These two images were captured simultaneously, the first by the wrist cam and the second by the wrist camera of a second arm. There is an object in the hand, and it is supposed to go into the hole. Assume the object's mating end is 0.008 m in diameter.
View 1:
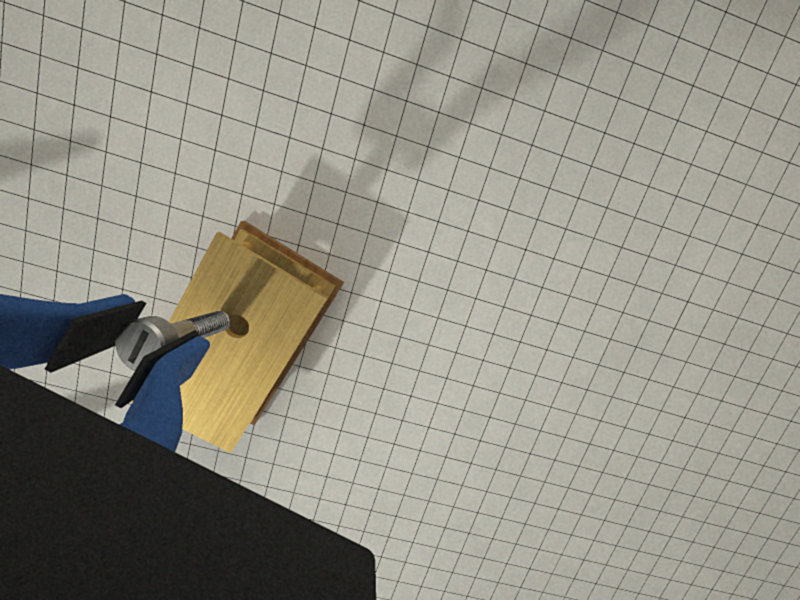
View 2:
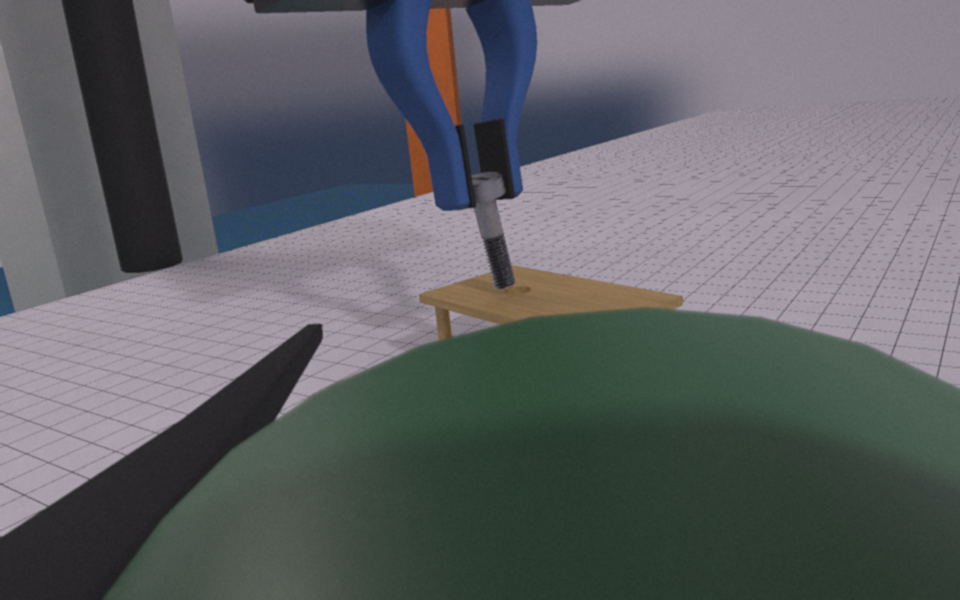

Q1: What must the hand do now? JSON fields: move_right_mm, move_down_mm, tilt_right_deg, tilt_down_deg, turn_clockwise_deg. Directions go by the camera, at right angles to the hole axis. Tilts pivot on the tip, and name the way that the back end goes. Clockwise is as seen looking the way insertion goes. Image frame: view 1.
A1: {"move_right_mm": 4.4, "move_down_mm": 3.2, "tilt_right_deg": 8, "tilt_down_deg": 6, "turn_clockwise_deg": 0}
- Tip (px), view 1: [220, 321]
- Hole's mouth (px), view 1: [236, 326]
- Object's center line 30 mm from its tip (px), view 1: [160, 339]
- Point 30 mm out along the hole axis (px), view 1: [198, 356]
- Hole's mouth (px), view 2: [517, 290]
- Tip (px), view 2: [504, 285]
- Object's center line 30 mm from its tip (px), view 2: [484, 202]
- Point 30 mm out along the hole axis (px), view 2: [510, 204]
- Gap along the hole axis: 3.1 mm
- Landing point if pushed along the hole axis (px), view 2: [505, 294]
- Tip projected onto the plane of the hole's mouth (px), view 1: [224, 318]
